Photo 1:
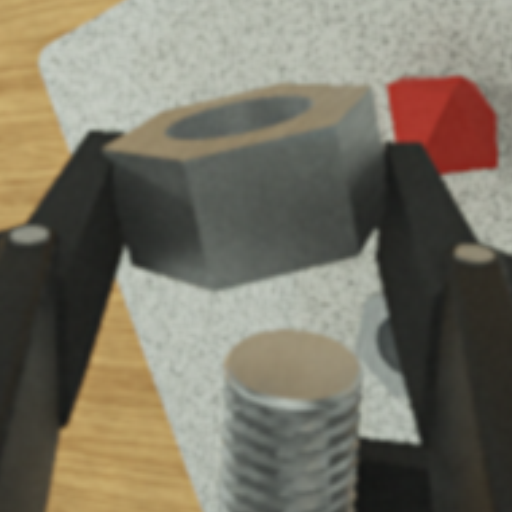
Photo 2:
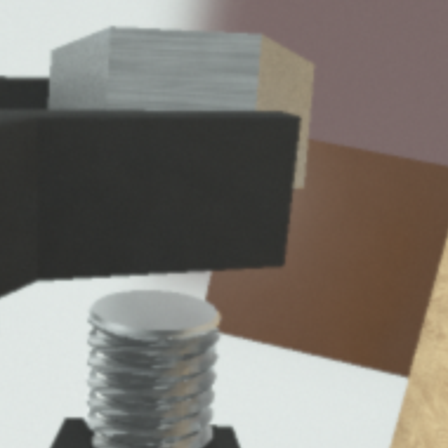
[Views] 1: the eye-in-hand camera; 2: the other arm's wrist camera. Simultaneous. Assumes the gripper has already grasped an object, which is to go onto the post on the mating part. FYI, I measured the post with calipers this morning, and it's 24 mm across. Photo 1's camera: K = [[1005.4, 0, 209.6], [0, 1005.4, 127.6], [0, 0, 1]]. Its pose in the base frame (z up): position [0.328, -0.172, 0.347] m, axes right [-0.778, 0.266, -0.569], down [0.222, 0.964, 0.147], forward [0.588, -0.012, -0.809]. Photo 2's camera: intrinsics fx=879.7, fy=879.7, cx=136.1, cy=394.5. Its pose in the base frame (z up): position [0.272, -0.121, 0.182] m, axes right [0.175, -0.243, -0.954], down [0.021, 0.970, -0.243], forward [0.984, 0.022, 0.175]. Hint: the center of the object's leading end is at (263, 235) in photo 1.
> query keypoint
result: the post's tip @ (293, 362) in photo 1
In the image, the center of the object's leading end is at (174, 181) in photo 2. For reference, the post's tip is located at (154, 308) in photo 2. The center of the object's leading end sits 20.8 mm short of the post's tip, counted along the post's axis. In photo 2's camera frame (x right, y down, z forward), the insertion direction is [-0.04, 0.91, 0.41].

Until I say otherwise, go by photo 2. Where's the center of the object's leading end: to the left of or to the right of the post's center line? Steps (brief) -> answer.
Leading end at (174, 181), post at (154, 308)
Gap along the axis ≈ 20.8 mm
Pushed straight on, it lands at (167, 297)
Its miss has a component of 12.5 px to the right
Scale that way ≈ 5.61 px/mm
Offset = 12.5 / 5.61 = 2.2 mm
Answer: Right
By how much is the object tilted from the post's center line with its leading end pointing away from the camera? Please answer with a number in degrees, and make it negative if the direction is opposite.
-14
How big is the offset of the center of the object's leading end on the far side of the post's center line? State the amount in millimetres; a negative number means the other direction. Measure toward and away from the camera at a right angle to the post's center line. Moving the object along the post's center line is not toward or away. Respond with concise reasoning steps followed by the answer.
Photo 2: leading end at (174, 181), post at (154, 308)
Photo 1: leading end at (263, 235), post at (293, 362)
Let g be the gap along the axis, d the offset away from photo 2's camera, and s the offset to the right in photo 2
s ≈ 2.2 mm
In photo 2 it looks 21.9 mm out along the axis: 0.95 g + 0.32 d = 21.9
In photo 1 it looks -6.0 mm across the axis (right is positive): -0.96 d + 0.28 s = -6.0
Solving: g = 20.7 mm, d = 6.9 mm
Answer: +6.9
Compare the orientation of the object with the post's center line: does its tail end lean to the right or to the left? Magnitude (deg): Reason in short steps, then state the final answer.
Leading end at (174, 181)
20 mm back along its center line: (182, 59)
If it were straight, that would be at (181, 57)
The difference has a component of 0.6 px to the right
At about 6.04 px/mm, that's 0.6 / 6.04 = 0.1 mm
Its tail end leans asin(0.1 / 20) = 0° that way
Answer: 0 degrees
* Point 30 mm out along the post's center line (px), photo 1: (302, 195)
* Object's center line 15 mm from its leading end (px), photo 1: (245, 148)
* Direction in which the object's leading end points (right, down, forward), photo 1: [0.21, 0.95, 0.22]
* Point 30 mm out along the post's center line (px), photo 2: (163, 131)
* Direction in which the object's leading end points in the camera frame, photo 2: [-0.06, 0.98, 0.17]
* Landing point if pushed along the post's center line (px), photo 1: (258, 347)
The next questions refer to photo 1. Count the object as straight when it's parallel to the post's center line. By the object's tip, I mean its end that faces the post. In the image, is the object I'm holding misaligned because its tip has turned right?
Yes
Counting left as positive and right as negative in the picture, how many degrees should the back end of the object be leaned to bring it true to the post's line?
-13°
